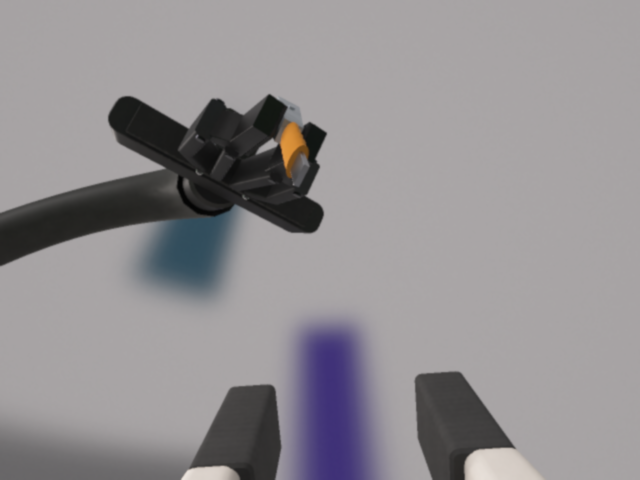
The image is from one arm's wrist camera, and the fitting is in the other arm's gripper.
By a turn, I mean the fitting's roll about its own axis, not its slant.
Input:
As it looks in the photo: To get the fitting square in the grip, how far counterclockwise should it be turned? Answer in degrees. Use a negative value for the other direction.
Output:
-7
